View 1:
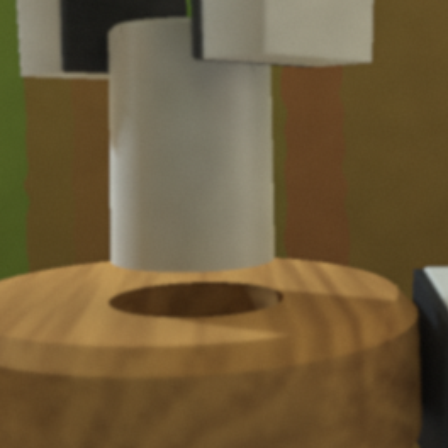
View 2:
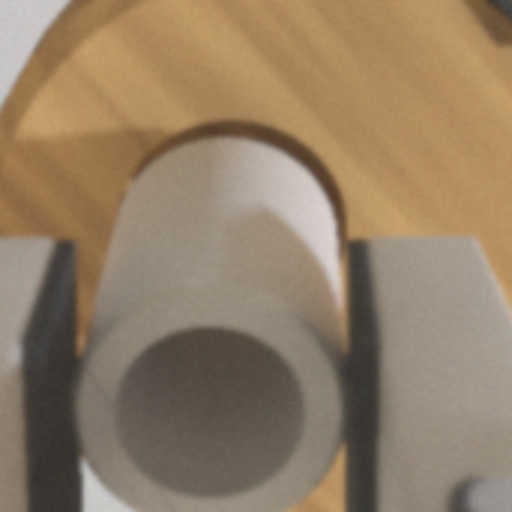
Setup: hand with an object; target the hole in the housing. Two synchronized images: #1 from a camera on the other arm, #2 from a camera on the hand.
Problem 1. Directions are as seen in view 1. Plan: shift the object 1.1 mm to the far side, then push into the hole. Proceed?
Yes. It's already straight, so go ahead.
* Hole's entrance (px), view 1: [196, 298]
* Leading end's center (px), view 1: [193, 258]
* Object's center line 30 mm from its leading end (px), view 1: [189, 31]
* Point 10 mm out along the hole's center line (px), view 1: [194, 221]
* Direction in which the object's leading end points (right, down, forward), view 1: [0.02, 1.00, -0.05]
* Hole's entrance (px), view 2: [232, 229]
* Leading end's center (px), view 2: [225, 242]
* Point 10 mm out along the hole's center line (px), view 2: [228, 273]
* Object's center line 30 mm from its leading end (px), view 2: [210, 410]
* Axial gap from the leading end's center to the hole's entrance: 5.3 mm
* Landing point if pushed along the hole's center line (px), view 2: [227, 219]
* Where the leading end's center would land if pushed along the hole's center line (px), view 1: [194, 299]
